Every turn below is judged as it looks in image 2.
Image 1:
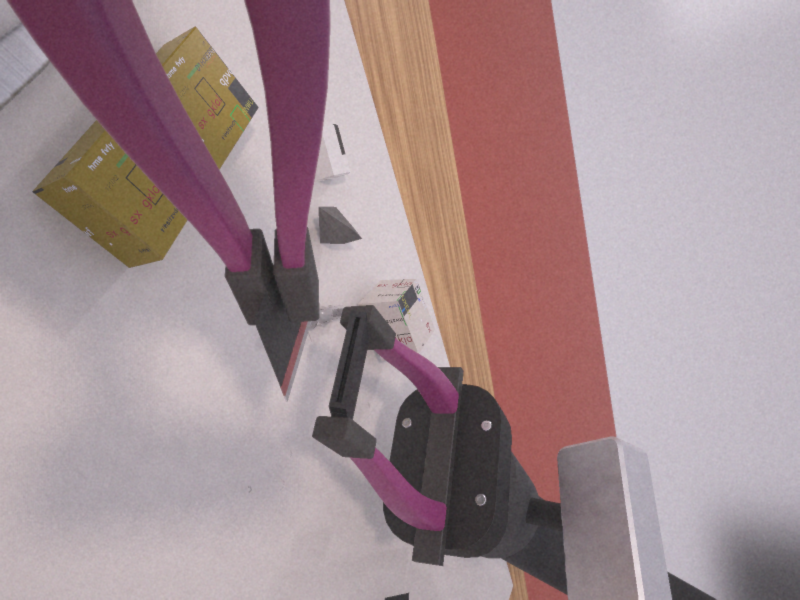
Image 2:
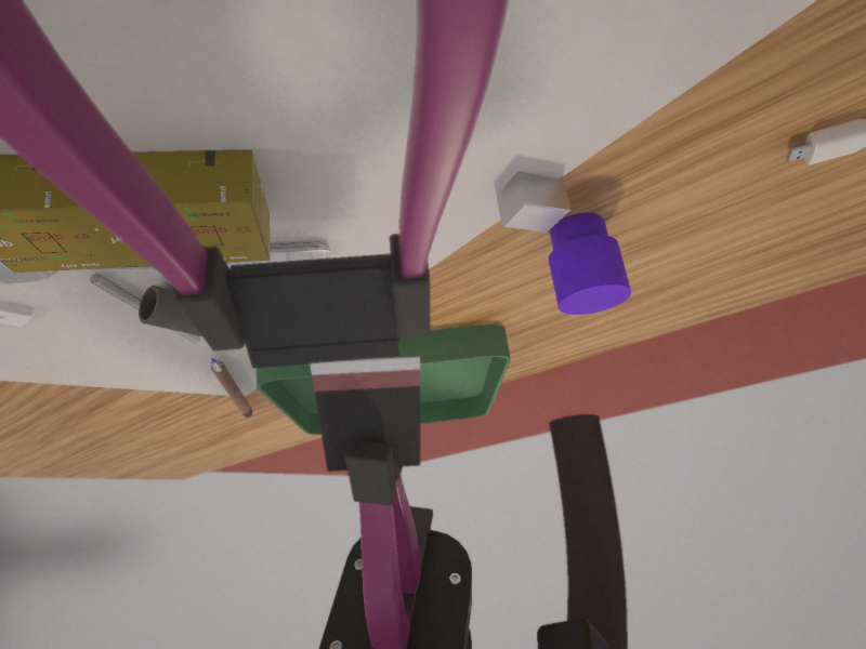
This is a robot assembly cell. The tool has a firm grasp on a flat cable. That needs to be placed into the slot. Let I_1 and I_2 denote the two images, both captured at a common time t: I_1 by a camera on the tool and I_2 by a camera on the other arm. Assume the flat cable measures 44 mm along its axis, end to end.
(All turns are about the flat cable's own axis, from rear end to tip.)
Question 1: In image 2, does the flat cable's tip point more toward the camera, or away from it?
toward
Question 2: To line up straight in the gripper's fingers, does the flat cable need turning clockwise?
yes
